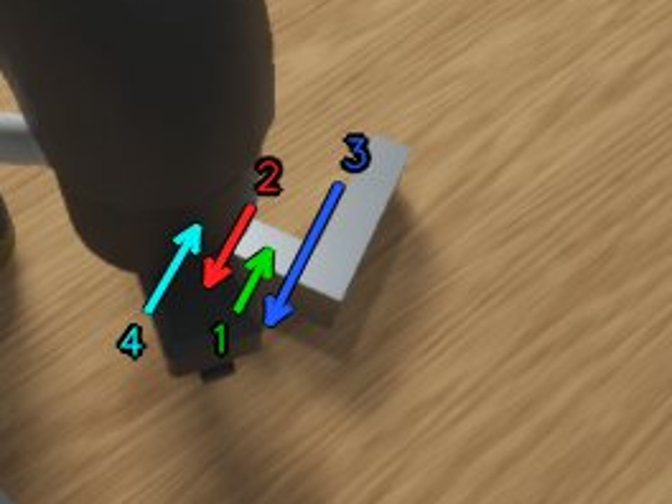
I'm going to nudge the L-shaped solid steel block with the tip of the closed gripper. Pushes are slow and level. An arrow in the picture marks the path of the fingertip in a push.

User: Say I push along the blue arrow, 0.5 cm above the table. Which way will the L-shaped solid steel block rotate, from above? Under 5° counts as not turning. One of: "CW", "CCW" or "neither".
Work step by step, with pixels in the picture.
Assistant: The push goes from [338, 186] to [270, 321].
In the picture, it goes mostly down.
The center of mass is at [309, 240]. Projected to the push's height, it's at [307, 251].
The push's line passes through the center of mass.
Pushing down, through the center of mass, slides it with almost no turn.
Answer: neither
